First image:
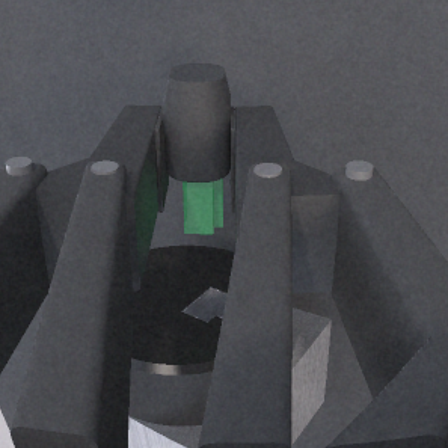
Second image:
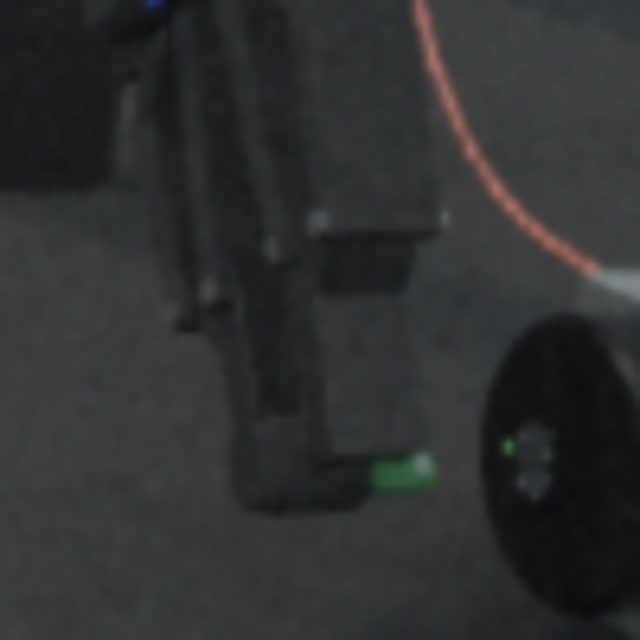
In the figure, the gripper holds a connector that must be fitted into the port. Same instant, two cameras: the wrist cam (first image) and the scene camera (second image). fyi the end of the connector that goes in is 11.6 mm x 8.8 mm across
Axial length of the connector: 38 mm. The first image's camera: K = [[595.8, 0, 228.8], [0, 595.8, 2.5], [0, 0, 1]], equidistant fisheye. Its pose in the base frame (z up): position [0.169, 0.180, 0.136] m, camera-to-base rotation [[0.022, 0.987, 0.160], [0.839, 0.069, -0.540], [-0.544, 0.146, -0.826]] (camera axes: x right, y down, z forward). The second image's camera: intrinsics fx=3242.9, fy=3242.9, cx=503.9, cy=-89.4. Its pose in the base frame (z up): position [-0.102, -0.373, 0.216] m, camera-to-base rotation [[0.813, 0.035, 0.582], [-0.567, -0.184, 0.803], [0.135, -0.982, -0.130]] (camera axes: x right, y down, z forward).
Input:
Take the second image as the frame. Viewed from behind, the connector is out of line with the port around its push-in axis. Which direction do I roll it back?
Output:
Clockwise
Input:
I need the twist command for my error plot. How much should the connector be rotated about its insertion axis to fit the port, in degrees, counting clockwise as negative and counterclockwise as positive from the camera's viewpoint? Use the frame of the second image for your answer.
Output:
-33°
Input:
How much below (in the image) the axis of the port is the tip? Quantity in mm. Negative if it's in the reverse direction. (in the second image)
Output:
-2.1
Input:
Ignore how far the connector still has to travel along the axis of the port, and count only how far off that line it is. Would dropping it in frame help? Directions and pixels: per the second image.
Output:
Yes
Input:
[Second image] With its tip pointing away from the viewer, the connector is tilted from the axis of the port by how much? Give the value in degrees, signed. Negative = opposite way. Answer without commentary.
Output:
-1
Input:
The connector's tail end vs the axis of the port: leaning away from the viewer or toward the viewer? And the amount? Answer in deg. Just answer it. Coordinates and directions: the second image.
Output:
Away, 1°
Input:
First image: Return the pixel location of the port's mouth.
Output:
(209, 304)
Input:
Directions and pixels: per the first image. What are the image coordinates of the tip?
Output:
(199, 222)
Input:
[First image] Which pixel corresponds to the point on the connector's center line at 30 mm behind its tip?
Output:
(197, 105)
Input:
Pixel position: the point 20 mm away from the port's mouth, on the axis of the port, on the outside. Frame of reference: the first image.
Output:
(206, 241)
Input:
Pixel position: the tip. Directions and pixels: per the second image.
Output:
(421, 457)
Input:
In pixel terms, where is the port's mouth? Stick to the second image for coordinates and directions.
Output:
(535, 459)
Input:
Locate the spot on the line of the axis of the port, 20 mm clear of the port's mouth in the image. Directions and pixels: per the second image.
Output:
(450, 466)
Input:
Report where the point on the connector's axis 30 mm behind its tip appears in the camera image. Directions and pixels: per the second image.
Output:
(283, 466)
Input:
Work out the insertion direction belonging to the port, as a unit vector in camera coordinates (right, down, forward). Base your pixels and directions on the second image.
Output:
[0.81, 0.04, 0.58]
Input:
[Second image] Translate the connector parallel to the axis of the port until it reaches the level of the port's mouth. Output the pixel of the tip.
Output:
(537, 448)
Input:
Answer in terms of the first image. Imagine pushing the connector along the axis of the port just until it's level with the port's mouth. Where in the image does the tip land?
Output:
(204, 308)
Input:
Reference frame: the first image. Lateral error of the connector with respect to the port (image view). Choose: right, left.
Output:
Left
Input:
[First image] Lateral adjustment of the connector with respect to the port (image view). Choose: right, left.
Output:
Right
